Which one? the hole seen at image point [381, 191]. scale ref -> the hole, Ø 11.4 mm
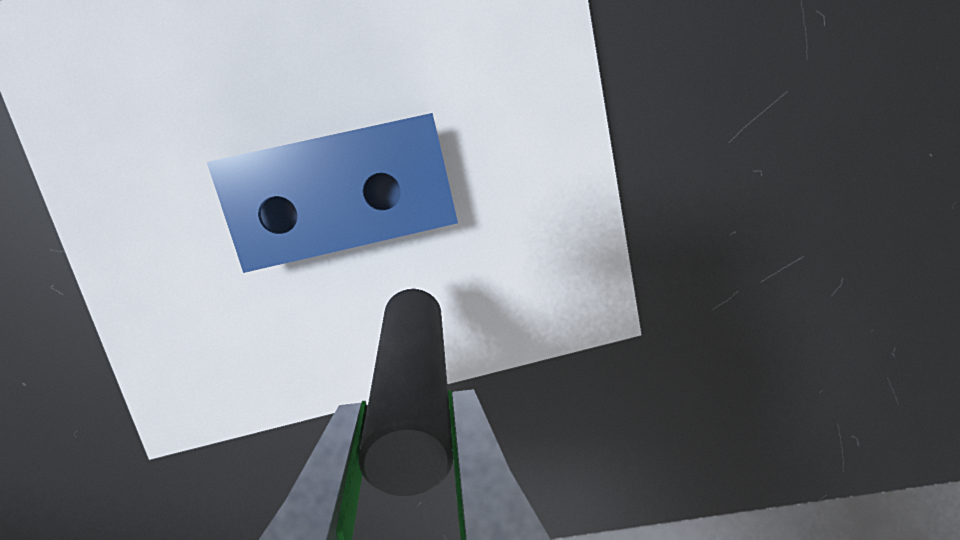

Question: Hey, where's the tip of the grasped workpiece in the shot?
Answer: (414, 290)
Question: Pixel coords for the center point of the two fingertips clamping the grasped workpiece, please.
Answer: (408, 407)
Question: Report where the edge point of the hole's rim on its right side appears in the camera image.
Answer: (400, 191)
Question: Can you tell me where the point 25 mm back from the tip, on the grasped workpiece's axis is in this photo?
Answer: (412, 328)
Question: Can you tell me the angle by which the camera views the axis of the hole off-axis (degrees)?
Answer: 6
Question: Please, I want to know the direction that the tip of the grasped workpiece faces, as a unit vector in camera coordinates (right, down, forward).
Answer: [-0.11, -0.34, 0.93]
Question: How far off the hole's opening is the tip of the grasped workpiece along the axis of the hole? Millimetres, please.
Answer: Hard to tell when looking along the axis: roughly 0 to 14 mm. A side view would help.
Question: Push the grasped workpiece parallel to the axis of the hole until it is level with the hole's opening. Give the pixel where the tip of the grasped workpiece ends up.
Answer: (414, 284)
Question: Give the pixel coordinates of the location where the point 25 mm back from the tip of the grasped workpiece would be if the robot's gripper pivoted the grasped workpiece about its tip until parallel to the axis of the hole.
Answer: (411, 312)
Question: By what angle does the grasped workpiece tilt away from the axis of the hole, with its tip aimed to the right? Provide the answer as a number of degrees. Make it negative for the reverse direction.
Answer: 0
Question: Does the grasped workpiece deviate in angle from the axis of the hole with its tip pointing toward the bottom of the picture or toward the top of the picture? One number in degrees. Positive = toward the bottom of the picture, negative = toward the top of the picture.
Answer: -10
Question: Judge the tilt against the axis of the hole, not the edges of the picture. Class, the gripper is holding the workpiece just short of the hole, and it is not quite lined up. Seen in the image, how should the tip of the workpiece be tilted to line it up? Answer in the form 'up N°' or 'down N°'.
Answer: down 10°
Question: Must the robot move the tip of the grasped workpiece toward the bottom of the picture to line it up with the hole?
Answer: no
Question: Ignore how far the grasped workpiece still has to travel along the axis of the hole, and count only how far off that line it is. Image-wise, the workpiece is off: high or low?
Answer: Low
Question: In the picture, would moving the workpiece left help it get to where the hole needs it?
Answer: Yes
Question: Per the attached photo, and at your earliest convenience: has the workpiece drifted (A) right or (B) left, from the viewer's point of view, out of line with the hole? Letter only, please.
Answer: A
